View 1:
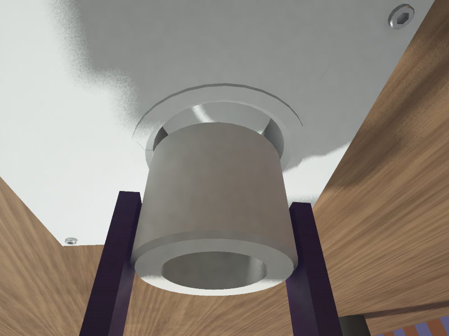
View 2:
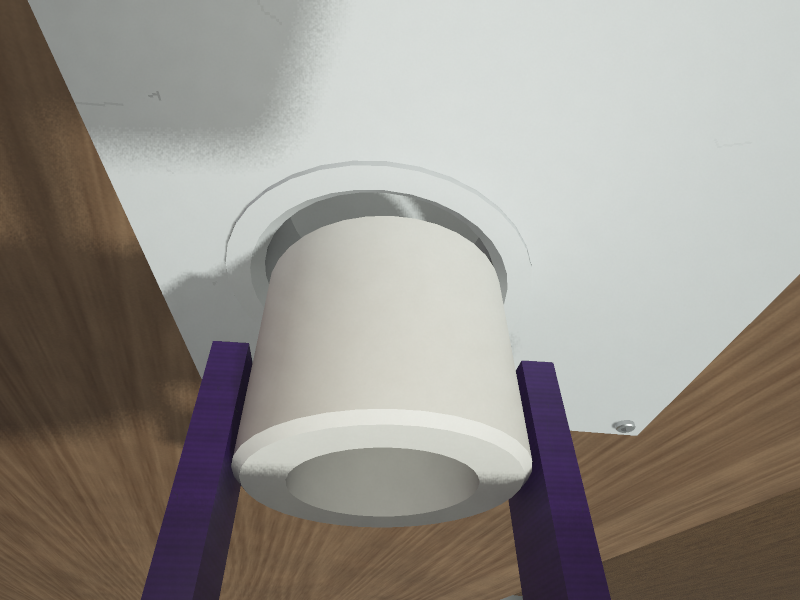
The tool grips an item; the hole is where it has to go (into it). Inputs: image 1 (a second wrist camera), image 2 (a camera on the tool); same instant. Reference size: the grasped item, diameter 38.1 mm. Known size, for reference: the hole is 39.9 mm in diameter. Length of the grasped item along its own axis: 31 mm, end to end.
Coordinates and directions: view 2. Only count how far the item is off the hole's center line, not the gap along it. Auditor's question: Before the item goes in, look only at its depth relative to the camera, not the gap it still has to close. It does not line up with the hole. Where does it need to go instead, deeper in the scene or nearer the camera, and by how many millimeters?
Deeper in the scene, 1.3 mm

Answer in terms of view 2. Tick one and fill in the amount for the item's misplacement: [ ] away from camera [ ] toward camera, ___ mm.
Toward camera, 1.3 mm

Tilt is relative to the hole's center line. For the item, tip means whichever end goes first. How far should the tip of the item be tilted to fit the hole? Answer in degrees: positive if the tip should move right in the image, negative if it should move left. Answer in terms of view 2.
+3°

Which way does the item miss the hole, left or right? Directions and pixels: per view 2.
right

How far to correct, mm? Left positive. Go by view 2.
1.3 mm

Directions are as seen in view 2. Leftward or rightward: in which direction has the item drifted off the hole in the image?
Rightward
